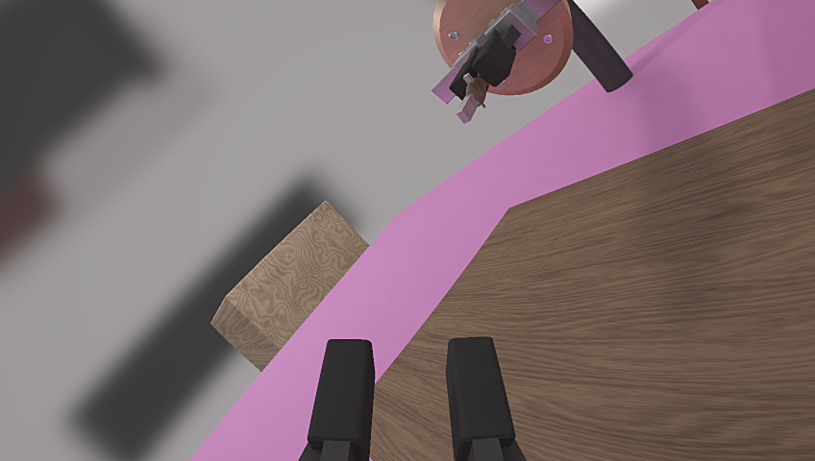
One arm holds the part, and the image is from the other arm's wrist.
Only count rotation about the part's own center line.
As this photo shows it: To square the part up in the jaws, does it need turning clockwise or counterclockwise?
Counterclockwise

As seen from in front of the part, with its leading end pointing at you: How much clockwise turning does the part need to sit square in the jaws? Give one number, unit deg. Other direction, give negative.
-13.5
